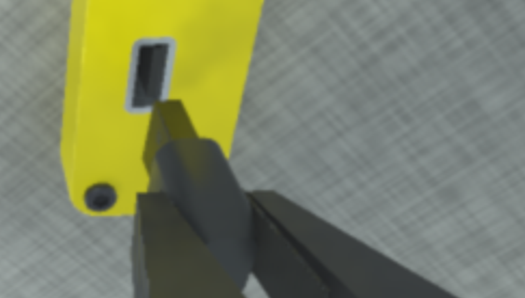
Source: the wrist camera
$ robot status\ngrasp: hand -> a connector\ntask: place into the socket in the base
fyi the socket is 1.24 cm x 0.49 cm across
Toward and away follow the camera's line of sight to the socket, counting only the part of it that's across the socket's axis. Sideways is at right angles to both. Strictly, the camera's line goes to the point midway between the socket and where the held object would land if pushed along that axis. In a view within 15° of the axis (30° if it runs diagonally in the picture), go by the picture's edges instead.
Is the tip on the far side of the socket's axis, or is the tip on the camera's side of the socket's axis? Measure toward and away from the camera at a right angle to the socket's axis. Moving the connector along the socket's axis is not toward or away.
far side
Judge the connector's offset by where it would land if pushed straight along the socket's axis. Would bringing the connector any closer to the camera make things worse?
No
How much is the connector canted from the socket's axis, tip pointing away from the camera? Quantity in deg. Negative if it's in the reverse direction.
-2
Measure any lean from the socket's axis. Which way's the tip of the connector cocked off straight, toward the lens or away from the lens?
Toward
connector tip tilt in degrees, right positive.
-2
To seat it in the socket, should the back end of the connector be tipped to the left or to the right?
left
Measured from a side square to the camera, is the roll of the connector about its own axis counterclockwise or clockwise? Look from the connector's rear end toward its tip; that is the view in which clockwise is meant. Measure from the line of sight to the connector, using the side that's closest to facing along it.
clockwise
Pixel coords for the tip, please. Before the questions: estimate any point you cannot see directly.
(160, 129)
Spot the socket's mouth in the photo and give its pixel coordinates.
(149, 76)
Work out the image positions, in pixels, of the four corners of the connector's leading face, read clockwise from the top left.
(153, 99), (181, 98), (167, 158), (140, 159)
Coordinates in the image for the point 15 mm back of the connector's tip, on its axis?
(186, 188)
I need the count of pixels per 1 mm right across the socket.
6.3
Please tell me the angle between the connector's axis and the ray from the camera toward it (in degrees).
40
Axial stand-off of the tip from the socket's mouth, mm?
9.9 mm
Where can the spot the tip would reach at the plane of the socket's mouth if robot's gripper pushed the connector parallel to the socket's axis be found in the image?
(148, 95)
